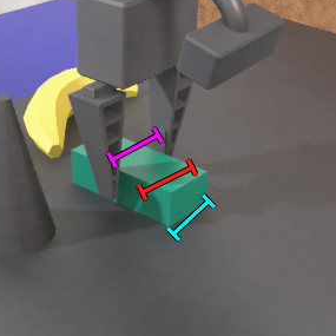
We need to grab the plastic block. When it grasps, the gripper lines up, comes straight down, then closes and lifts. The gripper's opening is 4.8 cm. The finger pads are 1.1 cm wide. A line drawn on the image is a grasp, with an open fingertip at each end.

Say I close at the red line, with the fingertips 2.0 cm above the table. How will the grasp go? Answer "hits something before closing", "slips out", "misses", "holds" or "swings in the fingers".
holds
